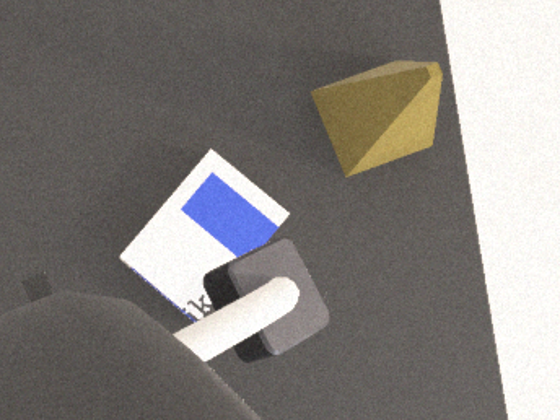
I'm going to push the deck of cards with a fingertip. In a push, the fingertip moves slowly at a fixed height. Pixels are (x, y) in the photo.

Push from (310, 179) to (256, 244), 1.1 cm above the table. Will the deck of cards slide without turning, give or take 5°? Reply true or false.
false
